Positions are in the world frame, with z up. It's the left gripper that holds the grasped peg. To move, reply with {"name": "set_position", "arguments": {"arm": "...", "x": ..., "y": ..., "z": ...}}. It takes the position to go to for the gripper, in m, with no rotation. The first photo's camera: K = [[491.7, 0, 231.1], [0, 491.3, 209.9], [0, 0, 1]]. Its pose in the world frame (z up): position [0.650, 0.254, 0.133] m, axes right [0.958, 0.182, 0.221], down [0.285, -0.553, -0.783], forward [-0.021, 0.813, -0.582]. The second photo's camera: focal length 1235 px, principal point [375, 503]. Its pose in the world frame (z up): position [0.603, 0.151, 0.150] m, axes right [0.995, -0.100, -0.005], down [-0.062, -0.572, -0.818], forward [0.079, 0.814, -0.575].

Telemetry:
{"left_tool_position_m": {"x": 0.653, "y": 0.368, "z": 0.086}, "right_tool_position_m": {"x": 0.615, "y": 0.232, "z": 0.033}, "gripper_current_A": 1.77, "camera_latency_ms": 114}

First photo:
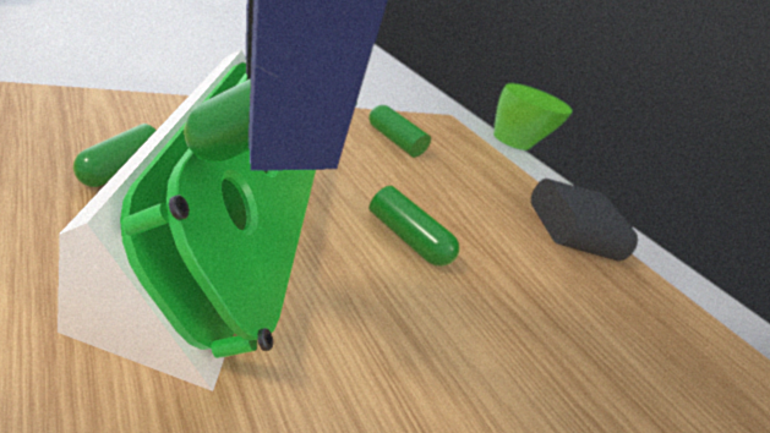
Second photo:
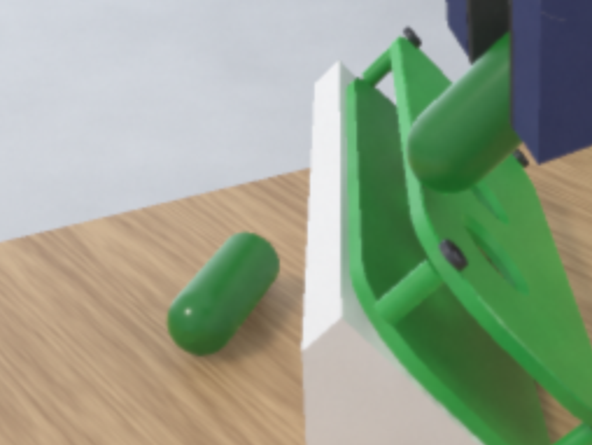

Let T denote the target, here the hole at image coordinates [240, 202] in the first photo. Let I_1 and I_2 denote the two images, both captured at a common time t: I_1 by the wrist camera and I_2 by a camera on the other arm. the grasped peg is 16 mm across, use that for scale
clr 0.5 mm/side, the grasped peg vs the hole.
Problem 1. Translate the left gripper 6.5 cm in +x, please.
{"name": "set_position", "arguments": {"arm": "left", "x": 0.718, "y": 0.368, "z": 0.086}}
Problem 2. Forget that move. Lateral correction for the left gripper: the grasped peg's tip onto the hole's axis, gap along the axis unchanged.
{"name": "set_position", "arguments": {"arm": "left", "x": 0.671, "y": 0.376, "z": 0.067}}
